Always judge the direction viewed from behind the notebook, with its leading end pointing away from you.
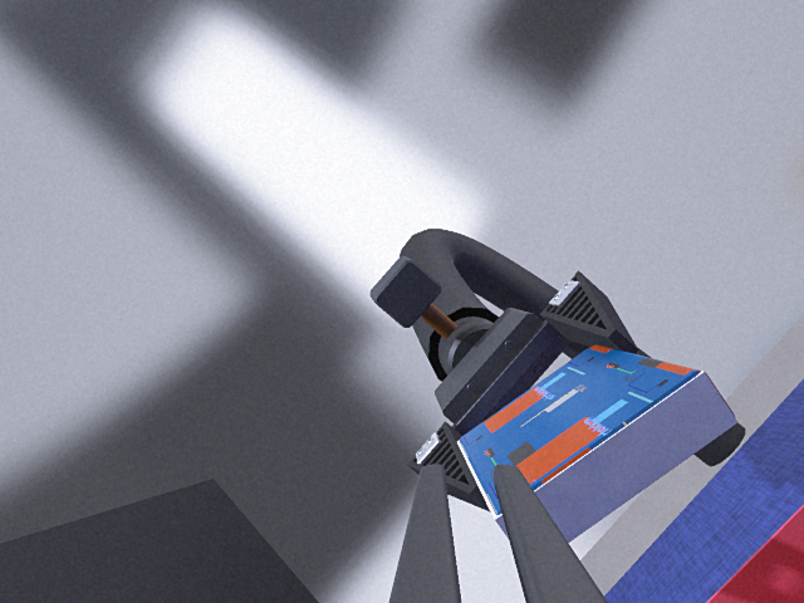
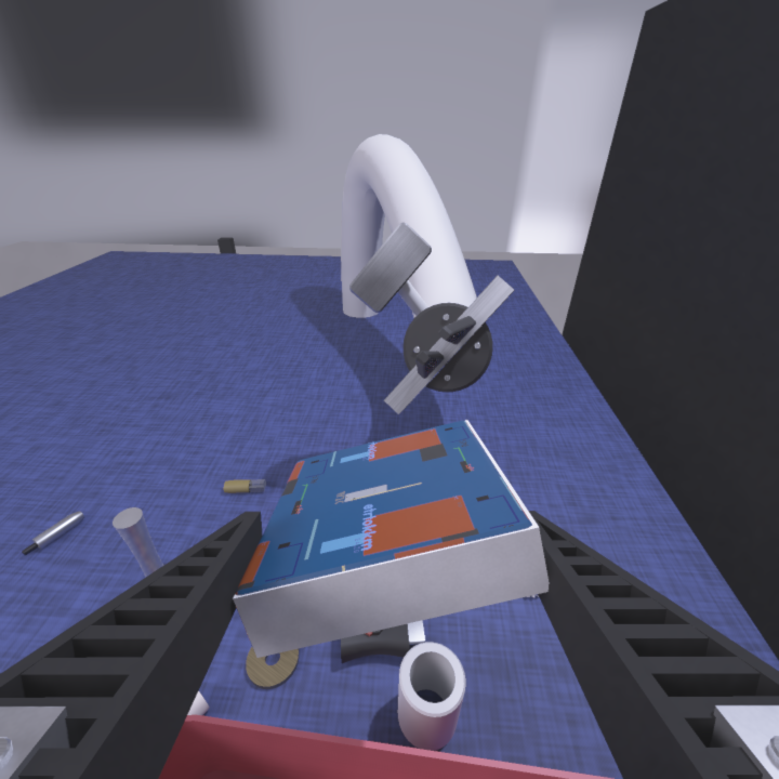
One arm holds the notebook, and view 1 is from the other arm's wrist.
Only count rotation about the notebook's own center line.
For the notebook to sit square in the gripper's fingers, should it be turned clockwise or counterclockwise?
clockwise
